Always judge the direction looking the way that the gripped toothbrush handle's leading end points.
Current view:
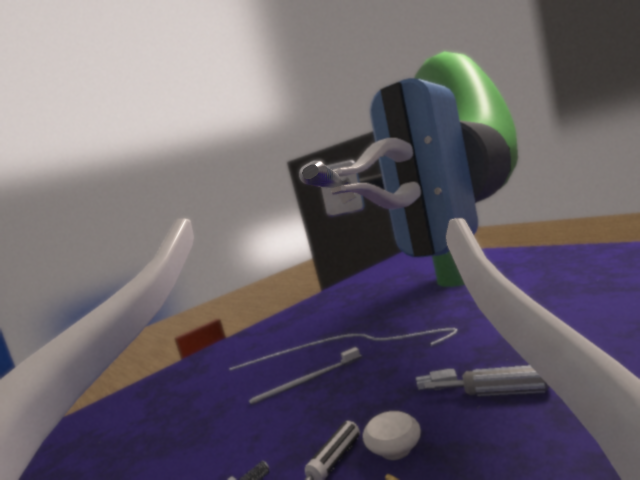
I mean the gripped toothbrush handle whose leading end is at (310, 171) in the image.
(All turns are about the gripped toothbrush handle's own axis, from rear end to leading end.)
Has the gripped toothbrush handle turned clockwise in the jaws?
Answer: yes

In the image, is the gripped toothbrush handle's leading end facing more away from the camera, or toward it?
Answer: toward
